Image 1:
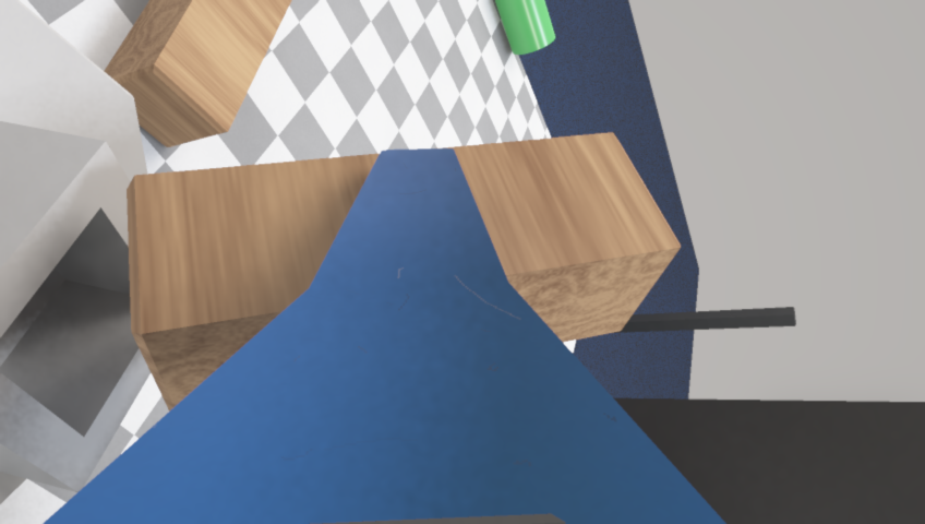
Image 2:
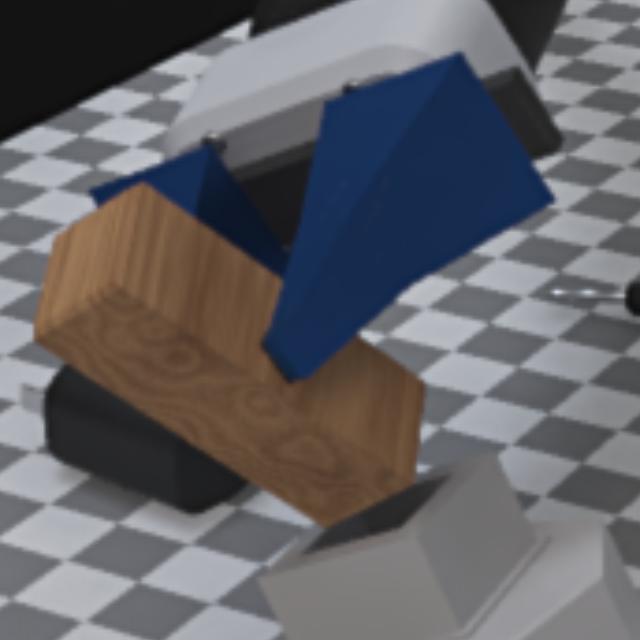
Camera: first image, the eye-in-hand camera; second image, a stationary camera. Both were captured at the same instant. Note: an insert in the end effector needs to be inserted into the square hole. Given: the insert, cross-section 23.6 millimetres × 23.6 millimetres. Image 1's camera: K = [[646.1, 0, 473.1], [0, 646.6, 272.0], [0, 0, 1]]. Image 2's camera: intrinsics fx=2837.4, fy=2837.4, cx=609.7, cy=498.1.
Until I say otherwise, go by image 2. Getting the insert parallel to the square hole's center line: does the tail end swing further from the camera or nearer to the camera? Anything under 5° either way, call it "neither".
further
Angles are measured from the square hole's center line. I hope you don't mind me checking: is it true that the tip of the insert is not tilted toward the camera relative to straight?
Yes
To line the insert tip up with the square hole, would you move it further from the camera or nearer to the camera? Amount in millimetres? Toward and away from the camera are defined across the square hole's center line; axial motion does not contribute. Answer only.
5.6 mm further
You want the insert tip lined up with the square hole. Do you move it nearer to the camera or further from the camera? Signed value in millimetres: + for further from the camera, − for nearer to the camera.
+5.6
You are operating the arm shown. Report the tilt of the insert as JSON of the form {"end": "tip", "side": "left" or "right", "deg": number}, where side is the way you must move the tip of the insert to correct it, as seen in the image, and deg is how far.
{"end": "tip", "side": "left", "deg": 26}
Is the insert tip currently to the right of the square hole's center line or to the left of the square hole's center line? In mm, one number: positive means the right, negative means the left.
+5.0
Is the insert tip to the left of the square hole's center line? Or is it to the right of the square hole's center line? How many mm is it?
5.0 mm right
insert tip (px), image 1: [148, 303]
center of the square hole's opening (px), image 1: [92, 325]
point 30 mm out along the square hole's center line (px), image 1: [290, 372]
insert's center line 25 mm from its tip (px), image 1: [339, 275]
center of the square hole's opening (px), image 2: [377, 514]
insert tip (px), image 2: [380, 458]
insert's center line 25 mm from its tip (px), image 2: [282, 392]
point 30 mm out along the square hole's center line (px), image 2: [309, 374]
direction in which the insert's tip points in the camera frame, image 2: [0.66, 0.47, 0.59]
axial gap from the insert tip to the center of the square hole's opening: 11.0 mm
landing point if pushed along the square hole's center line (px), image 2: [404, 509]
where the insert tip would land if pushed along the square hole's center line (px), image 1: [73, 287]
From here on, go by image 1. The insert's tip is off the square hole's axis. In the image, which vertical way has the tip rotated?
Down
